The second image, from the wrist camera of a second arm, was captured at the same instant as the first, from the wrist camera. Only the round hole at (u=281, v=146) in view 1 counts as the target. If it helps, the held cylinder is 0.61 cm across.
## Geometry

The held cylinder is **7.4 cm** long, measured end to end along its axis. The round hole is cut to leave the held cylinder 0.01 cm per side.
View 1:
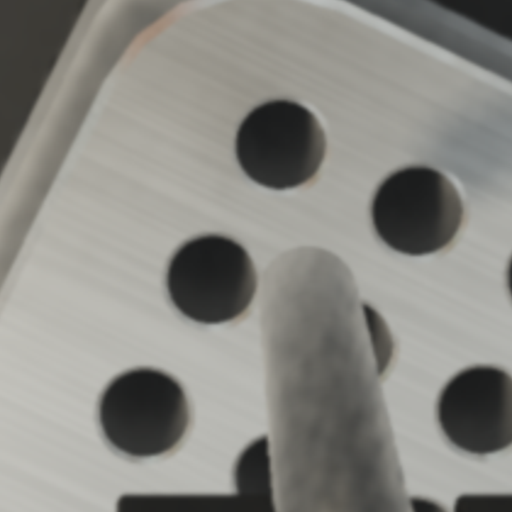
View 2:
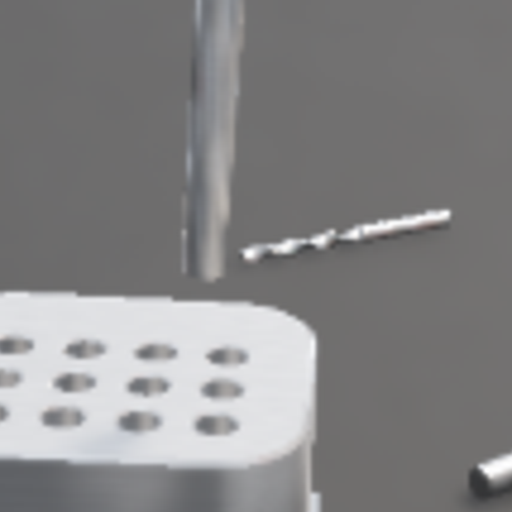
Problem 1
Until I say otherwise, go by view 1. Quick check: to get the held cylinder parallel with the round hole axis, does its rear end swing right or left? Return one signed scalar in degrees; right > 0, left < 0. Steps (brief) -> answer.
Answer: Tip at (307, 295)
30 mm back along its center line: (332, 447)
If it were straight, that would be at (373, 444)
The difference has a component of 40.7 px left
At about 20.41 px/mm, that's 40.7 / 20.41 = 2.0 mm
Its rear end leans asin(2.0 / 30) = 4° that way, so its tip points right
Answer: 4
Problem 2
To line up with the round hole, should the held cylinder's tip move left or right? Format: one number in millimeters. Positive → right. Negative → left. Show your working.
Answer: Tip at (307, 295), round hole at (281, 146)
Gap along the axis ≈ 20.9 mm
Pushed straight in, it lands at (275, 222)
Its miss has a component of 4.7 px left
Scale that way ≈ 14.31 px/mm
Offset = 4.7 / 14.31 = 0.3 mm
Answer: 0.3
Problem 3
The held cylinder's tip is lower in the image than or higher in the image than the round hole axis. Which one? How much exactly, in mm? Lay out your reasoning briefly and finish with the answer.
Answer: Tip at (307, 295), round hole at (281, 146)
Gap along the axis ≈ 20.9 mm
Pushed straight in, it lands at (275, 222)
Its miss has a component of 76.1 px down in the image
Scale that way ≈ 14.08 px/mm
Offset = 76.1 / 14.08 = 5.4 mm
Answer: 5.4 mm lower
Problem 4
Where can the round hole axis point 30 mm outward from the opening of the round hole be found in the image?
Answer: (331, 241)
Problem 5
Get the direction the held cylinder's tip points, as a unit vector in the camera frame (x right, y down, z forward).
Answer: [0.07, -0.12, 0.99]
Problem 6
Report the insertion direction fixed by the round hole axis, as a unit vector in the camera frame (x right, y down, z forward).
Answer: [0.00, -0.11, 0.99]
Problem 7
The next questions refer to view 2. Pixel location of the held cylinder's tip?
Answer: (203, 270)
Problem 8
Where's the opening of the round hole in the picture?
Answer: (215, 423)
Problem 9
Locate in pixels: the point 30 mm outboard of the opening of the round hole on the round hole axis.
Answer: (215, 222)
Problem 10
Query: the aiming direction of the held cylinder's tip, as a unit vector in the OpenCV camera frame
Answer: [-0.11, 0.84, 0.53]
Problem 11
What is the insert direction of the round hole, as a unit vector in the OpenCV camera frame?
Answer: [-0.05, 0.83, 0.56]
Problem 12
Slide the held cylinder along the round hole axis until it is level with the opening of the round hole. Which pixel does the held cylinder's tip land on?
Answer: (203, 406)
